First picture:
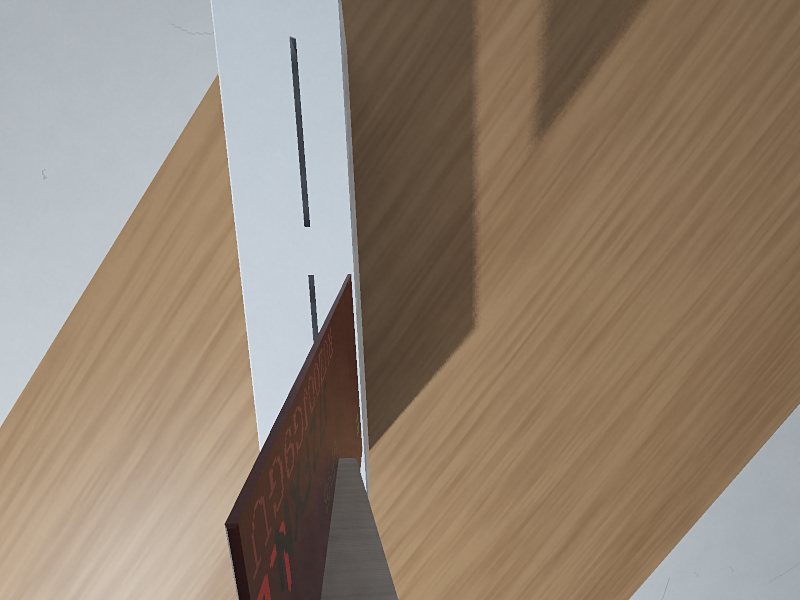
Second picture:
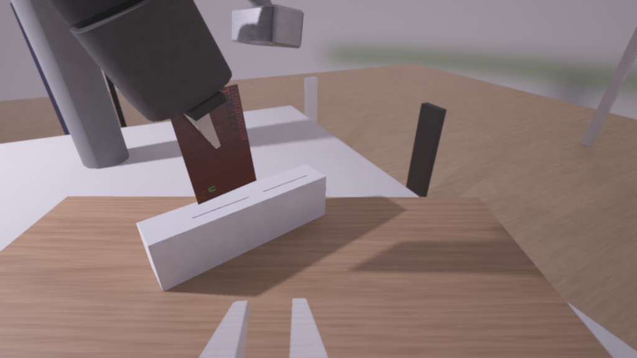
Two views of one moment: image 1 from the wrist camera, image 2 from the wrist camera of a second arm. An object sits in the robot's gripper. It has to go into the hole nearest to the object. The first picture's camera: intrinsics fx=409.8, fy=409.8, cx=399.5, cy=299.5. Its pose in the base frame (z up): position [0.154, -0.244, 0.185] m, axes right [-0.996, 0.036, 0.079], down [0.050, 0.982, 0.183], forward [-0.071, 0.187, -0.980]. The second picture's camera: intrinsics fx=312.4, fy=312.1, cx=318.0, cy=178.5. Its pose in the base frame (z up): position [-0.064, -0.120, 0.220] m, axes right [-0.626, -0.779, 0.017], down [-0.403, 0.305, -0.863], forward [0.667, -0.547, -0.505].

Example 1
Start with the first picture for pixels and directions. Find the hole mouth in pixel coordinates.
(317, 355)
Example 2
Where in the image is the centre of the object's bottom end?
(355, 366)
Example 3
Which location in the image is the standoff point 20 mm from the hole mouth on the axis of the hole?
(309, 377)
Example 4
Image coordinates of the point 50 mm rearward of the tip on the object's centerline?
(332, 489)
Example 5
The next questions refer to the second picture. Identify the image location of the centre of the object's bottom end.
(228, 192)
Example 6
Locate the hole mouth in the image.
(222, 207)
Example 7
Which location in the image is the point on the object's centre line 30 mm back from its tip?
(220, 161)
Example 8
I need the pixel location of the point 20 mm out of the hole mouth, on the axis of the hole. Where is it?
(219, 188)
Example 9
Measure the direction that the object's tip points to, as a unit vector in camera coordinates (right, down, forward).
[0.07, 0.86, 0.51]
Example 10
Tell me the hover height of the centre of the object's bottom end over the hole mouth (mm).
22.1 mm
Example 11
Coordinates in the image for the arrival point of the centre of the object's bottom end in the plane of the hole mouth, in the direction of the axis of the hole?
(232, 212)
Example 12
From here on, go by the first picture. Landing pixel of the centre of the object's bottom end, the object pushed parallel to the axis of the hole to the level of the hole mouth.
(357, 344)
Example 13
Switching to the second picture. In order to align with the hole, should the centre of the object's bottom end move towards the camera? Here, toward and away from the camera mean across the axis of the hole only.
no
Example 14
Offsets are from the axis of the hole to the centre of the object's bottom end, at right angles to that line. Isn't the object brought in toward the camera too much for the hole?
Yes
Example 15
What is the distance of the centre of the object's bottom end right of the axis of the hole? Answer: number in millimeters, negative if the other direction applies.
+7.6
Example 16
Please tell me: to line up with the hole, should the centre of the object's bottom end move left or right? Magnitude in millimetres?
left, 7.6 mm
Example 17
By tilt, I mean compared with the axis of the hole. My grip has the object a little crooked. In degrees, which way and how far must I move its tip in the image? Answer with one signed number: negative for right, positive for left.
5°
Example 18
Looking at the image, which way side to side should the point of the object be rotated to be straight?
Left
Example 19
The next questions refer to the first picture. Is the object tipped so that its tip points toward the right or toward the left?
Its tip points toward the right.
